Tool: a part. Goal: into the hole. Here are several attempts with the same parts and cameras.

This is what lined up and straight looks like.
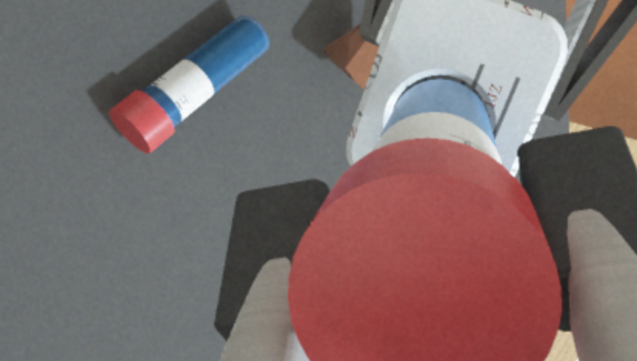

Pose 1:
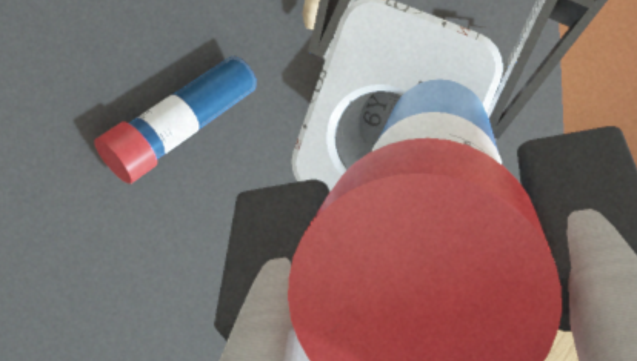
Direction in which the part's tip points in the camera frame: [0.12, -0.27, 0.96]

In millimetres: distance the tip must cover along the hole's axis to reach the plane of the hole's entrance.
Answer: Unclear when looking along the axis: probably 0 to 12 mm. A side view would help.

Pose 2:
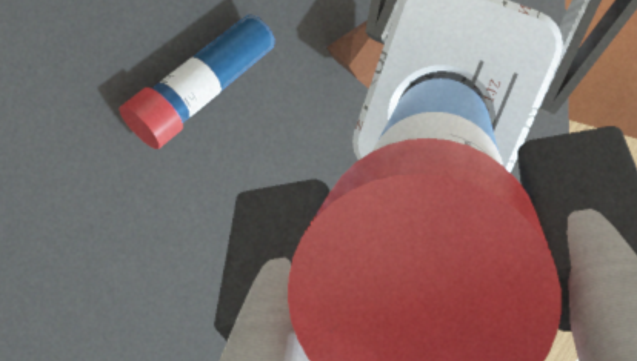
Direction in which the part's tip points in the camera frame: [0.12, -0.27, 0.95]

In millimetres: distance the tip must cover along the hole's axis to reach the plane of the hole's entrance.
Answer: Unclear when looking along the axis: probably 4 to 17 mm. A side view would help.

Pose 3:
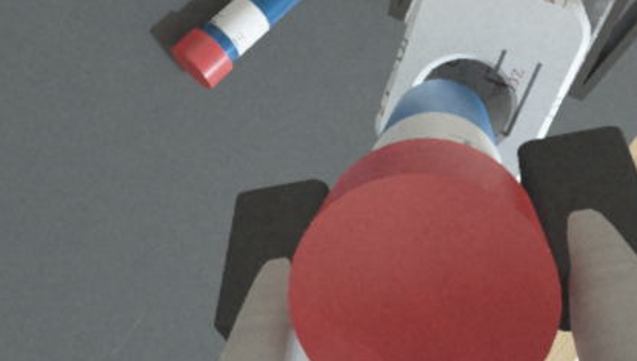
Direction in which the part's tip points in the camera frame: [0.12, -0.27, 0.96]
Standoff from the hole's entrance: 9.0 mm

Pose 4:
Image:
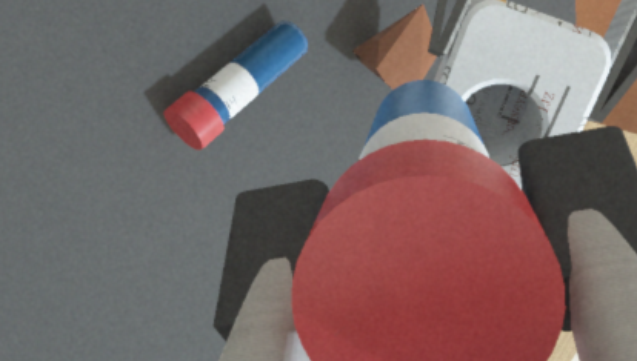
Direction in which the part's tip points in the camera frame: [0.07, -0.27, 0.96]

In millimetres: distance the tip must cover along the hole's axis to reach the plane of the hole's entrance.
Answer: Unclear when looking along the axis: probably 16 to 31 mm. A side view would help.

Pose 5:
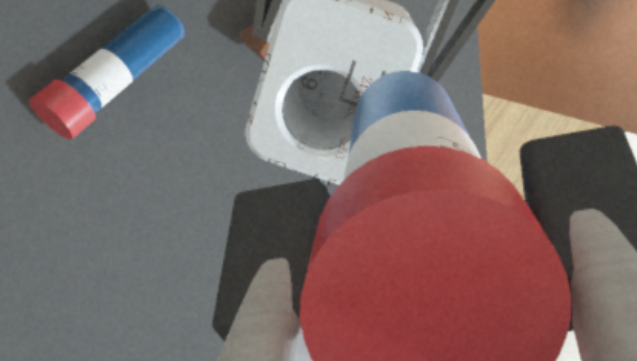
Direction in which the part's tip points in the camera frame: [0.01, -0.31, 0.95]

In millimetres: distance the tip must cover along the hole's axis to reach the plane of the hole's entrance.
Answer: Unclear when looking along the axis: probably 19 to 34 mm. A side view would help.

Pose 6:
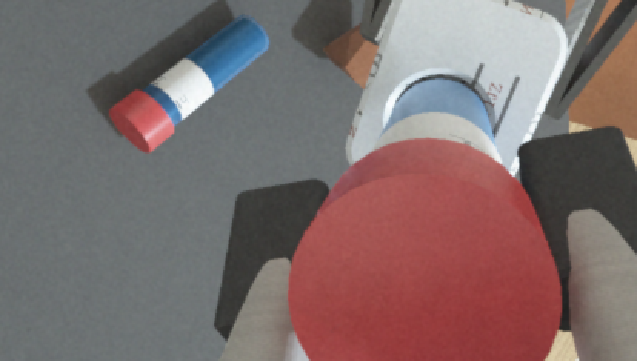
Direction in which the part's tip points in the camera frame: [0.12, -0.27, 0.96]

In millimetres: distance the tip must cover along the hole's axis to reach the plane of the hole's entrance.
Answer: Unclear when looking along the axis: probably 0 to 10 mm. A side view would help.

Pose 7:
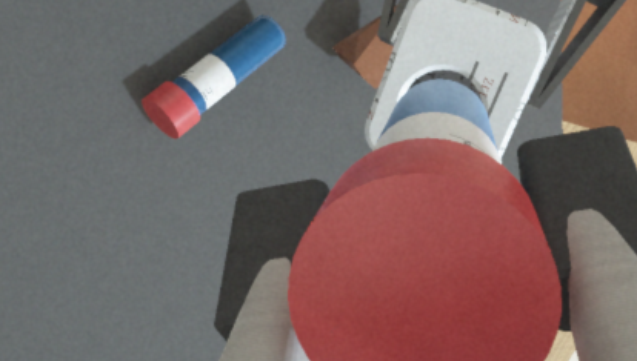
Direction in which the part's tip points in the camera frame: [0.12, -0.27, 0.96]

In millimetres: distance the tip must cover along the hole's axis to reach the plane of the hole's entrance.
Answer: Unclear when looking along the axis: probably 23 to 38 mm. A side view would help.
